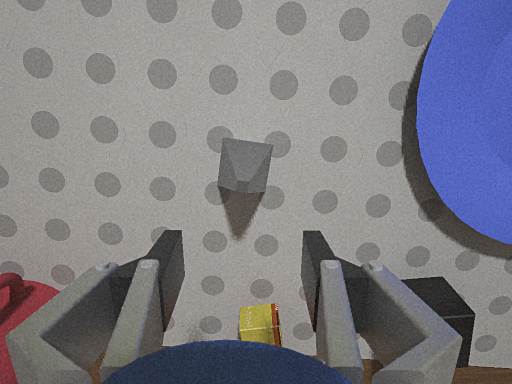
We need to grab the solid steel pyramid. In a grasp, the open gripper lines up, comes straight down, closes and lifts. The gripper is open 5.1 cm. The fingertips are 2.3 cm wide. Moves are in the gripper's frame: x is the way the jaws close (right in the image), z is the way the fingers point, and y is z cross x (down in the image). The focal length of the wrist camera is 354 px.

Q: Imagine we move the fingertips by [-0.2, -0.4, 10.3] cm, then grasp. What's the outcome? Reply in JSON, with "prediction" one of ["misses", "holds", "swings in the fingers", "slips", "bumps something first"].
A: {"prediction": "holds"}

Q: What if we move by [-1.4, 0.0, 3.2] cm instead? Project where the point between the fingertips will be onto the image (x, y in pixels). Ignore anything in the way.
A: [218, 222]

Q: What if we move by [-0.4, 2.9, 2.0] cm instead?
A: [236, 283]

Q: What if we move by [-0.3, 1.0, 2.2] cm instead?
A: [237, 249]
